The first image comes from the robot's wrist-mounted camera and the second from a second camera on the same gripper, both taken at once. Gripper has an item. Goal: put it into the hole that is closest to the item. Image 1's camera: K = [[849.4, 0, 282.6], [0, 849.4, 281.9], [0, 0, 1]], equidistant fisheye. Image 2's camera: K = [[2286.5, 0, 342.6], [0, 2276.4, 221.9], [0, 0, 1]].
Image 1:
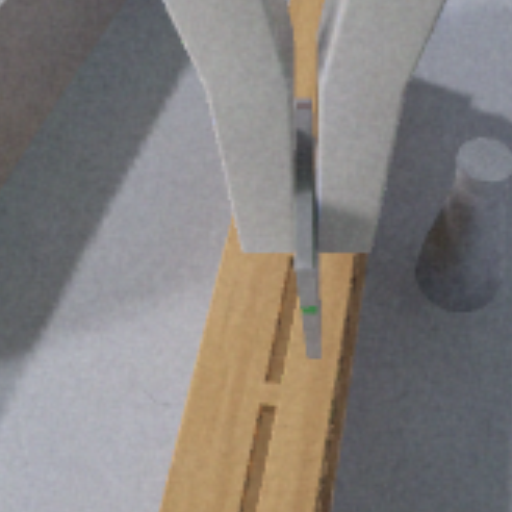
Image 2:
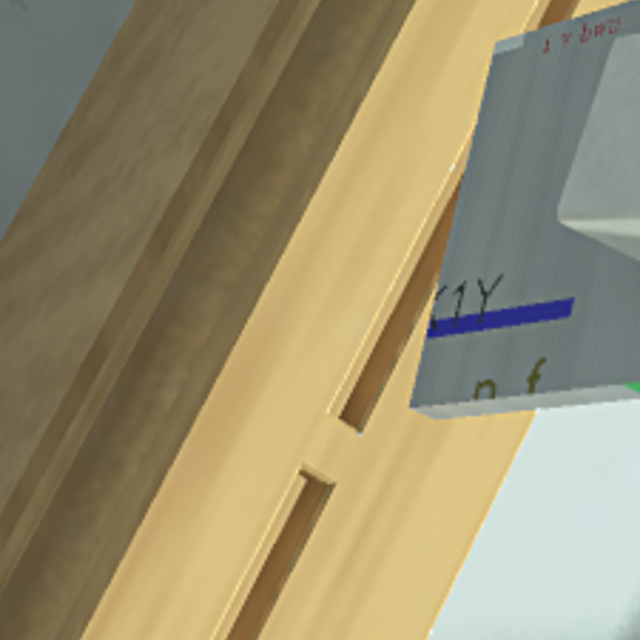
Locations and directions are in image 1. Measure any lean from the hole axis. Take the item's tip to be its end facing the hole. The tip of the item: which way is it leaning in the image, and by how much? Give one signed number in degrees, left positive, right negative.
-3°
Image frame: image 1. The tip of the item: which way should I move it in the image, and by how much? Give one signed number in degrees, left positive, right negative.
3°
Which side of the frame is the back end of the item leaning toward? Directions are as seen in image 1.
Left
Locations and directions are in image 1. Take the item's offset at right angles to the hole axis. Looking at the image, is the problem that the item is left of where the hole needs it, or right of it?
It's right of it.
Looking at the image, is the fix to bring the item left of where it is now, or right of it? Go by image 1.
The fix is to bring it left.
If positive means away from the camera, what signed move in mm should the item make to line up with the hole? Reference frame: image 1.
+1 mm
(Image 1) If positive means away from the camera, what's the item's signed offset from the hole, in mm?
-1 mm
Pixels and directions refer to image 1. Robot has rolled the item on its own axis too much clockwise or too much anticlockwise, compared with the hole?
anticlockwise
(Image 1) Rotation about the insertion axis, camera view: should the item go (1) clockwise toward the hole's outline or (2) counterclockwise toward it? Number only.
1
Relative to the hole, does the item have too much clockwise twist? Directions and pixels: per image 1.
No.
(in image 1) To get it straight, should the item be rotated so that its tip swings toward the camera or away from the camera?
Toward the camera
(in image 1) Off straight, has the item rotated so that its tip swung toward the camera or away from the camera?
Away from the camera
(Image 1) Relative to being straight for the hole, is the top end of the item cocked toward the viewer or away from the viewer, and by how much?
Toward the viewer, 10°
